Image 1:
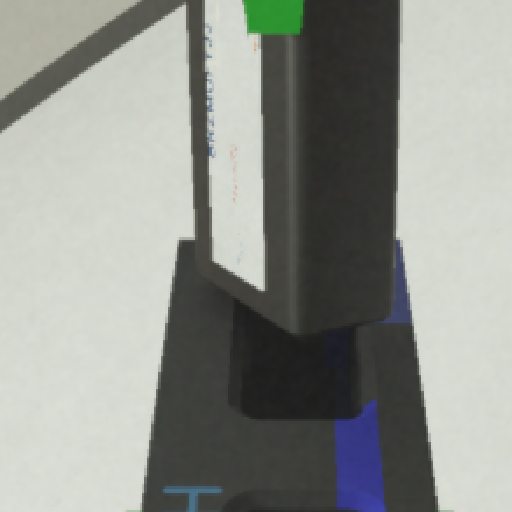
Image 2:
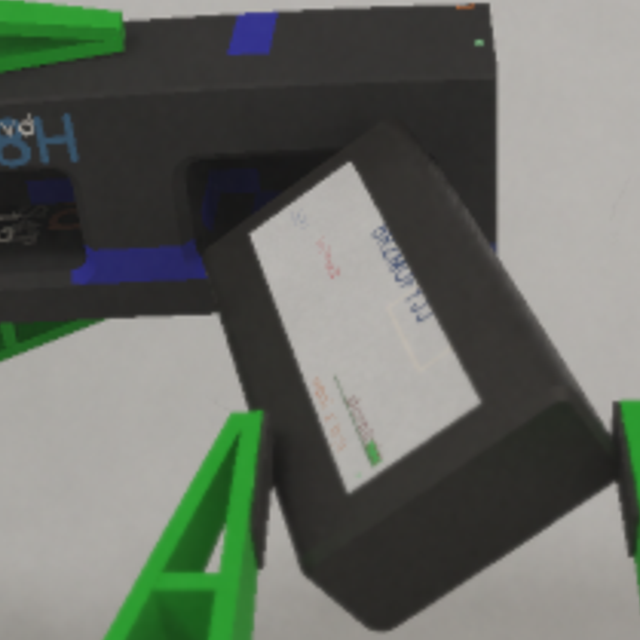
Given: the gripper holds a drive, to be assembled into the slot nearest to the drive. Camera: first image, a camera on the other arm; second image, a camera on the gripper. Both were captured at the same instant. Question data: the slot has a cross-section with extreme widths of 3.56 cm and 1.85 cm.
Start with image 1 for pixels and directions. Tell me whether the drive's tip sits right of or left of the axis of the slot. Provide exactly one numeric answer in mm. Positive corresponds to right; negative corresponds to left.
-2.0
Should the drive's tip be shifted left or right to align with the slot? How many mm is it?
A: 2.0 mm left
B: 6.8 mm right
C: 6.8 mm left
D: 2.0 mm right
D
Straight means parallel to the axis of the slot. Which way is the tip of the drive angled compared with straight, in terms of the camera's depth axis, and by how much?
Toward the camera, 16.5°
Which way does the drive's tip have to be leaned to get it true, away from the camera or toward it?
Away
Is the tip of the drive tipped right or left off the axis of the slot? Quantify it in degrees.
0.6 deg right
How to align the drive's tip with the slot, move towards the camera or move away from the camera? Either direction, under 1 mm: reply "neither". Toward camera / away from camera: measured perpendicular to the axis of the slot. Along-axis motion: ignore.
Towards
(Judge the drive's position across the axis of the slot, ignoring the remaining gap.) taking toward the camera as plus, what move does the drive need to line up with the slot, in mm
+3.2 mm
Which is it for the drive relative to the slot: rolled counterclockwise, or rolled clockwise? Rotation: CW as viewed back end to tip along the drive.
Counterclockwise
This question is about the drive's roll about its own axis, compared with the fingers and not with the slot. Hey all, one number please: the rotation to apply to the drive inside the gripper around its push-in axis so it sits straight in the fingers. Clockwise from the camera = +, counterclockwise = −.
29.7°
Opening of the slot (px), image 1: x=301, y=333
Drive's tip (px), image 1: x=289, y=295
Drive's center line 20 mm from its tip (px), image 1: x=288, y=172
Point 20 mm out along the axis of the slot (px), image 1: x=302, y=227
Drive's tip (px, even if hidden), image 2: x=326, y=221
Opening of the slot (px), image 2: x=307, y=214
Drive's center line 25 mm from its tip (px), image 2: x=372, y=318
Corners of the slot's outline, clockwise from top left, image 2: x=180, y=166, x=426, y=156, x=430, y=262, x=196, y=270
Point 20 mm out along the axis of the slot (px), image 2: x=298, y=293
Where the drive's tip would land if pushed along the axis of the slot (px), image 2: x=328, y=202
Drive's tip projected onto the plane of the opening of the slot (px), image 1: x=289, y=320
